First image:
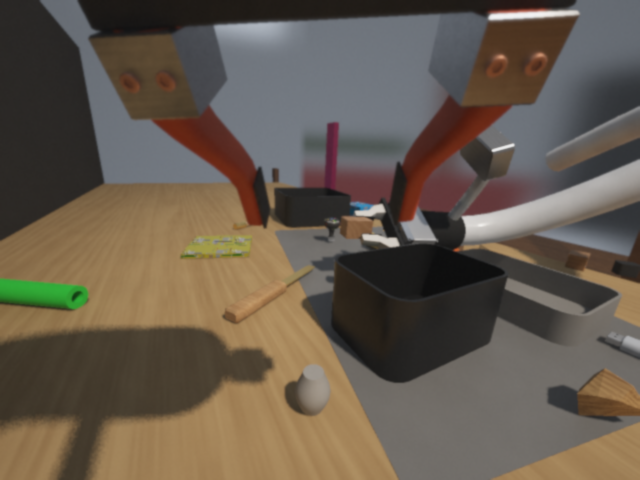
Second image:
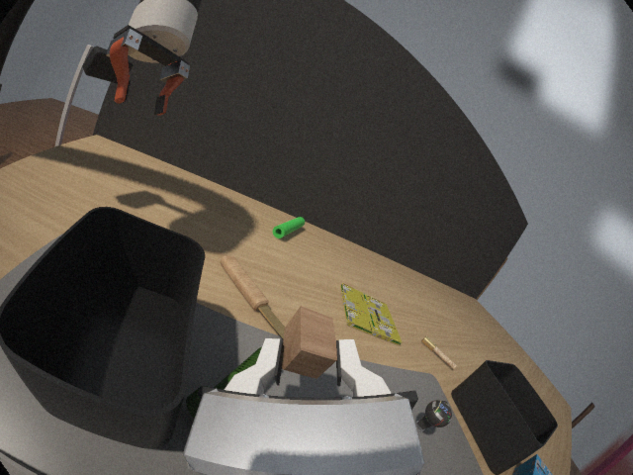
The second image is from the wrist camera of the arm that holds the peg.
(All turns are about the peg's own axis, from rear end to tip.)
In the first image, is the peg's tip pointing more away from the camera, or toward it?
toward
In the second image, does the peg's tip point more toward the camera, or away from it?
away
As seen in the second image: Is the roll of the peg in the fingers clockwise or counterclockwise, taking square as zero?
clockwise
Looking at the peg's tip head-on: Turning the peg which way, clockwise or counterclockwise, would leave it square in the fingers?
clockwise
